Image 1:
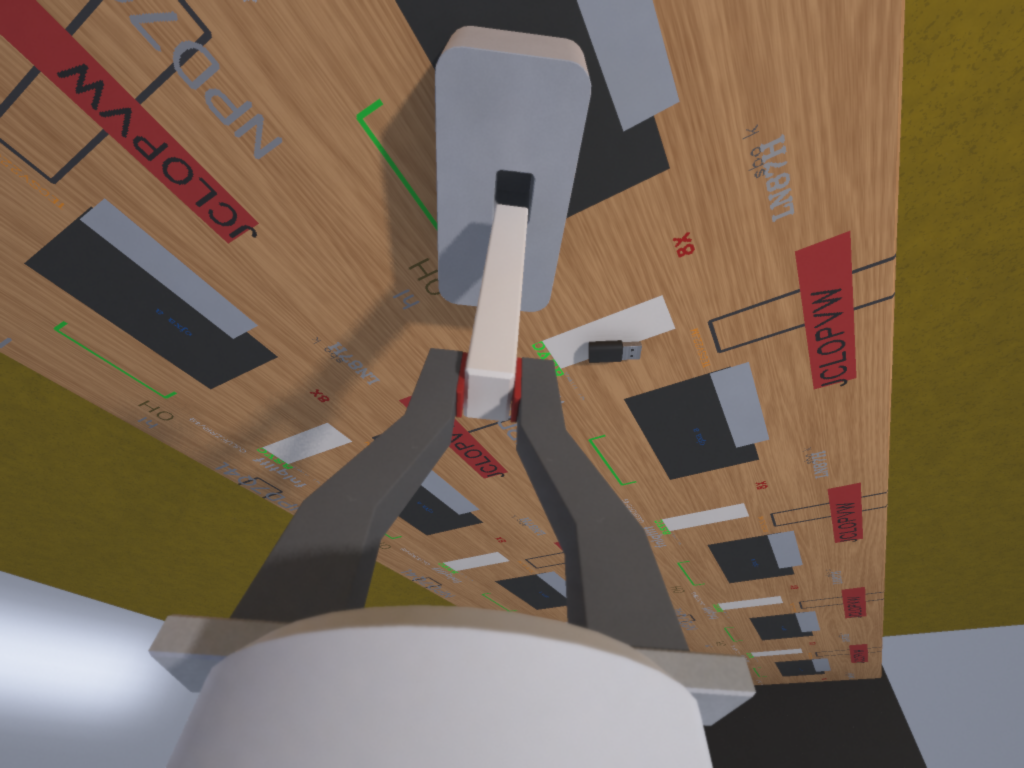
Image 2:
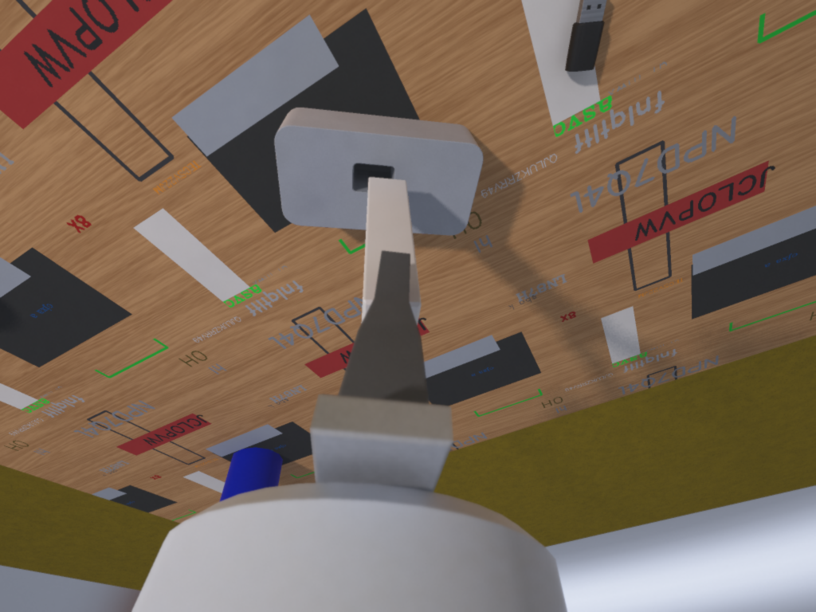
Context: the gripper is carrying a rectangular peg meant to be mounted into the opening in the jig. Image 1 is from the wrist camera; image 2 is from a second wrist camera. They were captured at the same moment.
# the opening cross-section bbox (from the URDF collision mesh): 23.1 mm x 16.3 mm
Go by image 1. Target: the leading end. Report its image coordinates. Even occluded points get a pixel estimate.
(509, 227)
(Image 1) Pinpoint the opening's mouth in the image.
(512, 199)
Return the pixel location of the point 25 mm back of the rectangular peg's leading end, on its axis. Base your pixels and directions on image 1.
(505, 258)
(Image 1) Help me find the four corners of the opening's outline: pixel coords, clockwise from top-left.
(496, 169), (535, 174), (528, 225), (492, 221)
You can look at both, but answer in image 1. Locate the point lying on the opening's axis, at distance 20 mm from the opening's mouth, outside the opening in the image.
(510, 221)
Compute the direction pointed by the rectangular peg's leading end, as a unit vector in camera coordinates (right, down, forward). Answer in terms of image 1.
[0.06, -0.72, 0.69]
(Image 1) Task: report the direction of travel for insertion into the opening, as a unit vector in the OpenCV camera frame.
[0.04, -0.73, 0.68]
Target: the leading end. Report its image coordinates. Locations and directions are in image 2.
(386, 189)
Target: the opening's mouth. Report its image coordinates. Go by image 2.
(373, 179)
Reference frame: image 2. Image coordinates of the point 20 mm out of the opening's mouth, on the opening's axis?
(373, 195)
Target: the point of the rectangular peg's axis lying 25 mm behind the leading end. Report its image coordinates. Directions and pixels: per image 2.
(387, 212)
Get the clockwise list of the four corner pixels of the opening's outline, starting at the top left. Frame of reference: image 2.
(353, 163), (395, 166), (392, 194), (352, 191)
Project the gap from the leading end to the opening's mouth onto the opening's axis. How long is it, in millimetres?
11.7 mm
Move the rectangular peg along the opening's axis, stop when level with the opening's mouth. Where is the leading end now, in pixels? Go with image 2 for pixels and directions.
(386, 180)
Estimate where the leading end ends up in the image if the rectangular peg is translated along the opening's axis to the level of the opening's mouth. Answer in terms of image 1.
(510, 214)
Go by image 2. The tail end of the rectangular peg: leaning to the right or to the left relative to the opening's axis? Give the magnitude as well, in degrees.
1° left
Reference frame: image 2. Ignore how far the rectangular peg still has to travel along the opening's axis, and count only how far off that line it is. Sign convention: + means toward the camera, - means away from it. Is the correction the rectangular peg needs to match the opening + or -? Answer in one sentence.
The correction is +.
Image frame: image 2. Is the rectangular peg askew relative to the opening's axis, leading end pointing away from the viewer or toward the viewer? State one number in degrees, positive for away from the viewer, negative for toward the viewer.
-1
